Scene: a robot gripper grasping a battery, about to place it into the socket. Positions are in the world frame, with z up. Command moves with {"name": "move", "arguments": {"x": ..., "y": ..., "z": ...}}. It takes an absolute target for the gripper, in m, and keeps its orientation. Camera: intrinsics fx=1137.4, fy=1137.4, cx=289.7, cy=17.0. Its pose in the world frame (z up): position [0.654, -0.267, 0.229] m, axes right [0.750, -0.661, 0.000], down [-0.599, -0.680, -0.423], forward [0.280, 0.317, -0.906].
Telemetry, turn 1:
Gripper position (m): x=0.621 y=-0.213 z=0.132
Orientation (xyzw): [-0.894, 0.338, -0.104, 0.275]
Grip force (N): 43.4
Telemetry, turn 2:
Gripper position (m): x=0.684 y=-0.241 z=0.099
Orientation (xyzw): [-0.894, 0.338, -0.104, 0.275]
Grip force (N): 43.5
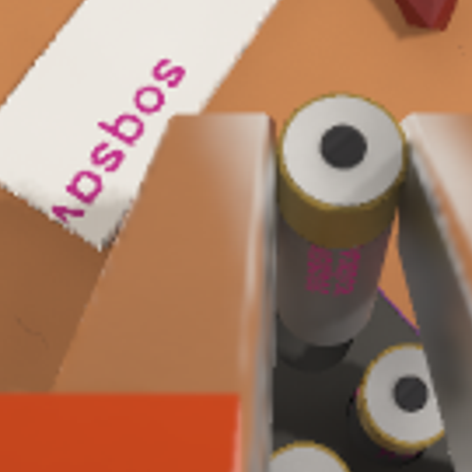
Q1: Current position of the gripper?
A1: x=0.684 y=-0.241 z=0.099

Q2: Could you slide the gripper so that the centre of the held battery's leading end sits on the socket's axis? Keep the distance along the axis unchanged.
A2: {"name": "move", "arguments": {"x": 0.685, "y": -0.238, "z": 0.099}}

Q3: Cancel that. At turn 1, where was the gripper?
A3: x=0.621 y=-0.213 z=0.132
